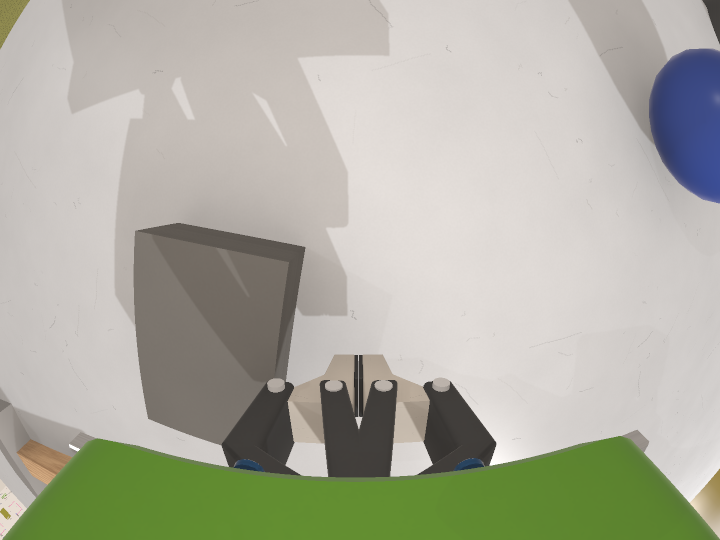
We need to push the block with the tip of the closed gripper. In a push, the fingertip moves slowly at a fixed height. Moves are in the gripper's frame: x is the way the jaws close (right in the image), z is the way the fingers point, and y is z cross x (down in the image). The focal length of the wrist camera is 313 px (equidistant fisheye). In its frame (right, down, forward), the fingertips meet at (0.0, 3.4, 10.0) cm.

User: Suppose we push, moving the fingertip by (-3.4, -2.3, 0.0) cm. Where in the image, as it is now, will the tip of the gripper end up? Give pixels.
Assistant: (251, 309)

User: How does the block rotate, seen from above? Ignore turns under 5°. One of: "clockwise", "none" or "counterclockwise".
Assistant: counterclockwise
